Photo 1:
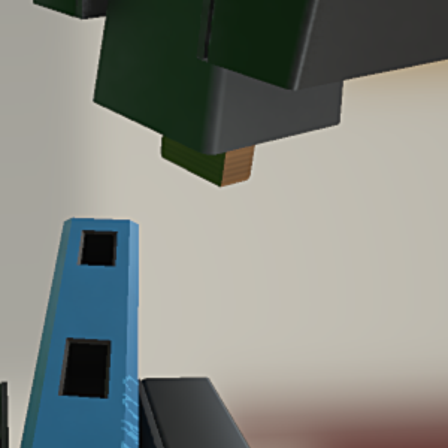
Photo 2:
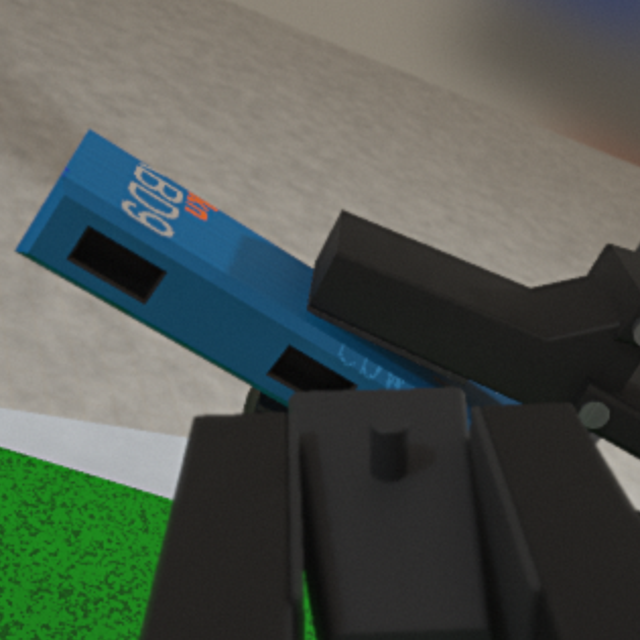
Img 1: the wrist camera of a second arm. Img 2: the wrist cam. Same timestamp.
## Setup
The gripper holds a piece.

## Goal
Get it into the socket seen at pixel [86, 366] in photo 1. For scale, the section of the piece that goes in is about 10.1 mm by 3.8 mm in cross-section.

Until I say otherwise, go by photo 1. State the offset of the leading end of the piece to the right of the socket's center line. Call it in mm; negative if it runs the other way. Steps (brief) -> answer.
Leading end at (203, 168), socket at (86, 366)
Gap along the axis ≈ 27.2 mm
Pushed straight in, it lands at (178, 370)
Its miss has a component of 92.6 px to the right
Scale that way ≈ 7.92 px/mm
Offset = 92.6 / 7.92 = 11.7 mm
=> +11.7
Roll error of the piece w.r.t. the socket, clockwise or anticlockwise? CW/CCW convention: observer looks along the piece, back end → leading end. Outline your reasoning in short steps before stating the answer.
Across its leading end, its midline runs from (189, 172) to (216, 165)
Matched to the socket, that would run from (186, 168) to (220, 169)
So it's rolled about 36° anticlockwise
=> Anticlockwise
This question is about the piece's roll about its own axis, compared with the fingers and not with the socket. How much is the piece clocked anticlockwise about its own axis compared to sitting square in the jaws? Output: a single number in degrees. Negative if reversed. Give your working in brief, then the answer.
Across its leading end, its midline runs from (189, 172) to (216, 165)
Square in the fingers, that would run from (189, 172) to (216, 165)
So it's rolled about 0°
=> 0
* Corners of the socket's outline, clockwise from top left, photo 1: (69, 339), (107, 342), (104, 396), (62, 393)
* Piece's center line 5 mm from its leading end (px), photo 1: (208, 123)
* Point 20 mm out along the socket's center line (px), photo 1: (91, 226)
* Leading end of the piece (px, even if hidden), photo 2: (371, 423)
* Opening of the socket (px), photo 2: (312, 380)
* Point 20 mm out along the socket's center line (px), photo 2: (316, 458)
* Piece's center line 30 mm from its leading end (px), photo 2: (397, 600)
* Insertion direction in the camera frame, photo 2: [-0.05, -0.45, 0.89]
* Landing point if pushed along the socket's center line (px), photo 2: (357, 320)
